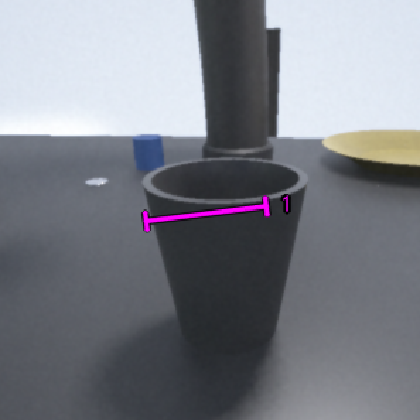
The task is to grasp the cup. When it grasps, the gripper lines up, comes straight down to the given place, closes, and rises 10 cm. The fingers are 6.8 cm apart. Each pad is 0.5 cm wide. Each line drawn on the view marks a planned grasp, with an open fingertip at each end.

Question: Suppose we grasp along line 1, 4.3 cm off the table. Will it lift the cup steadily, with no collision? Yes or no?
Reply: No
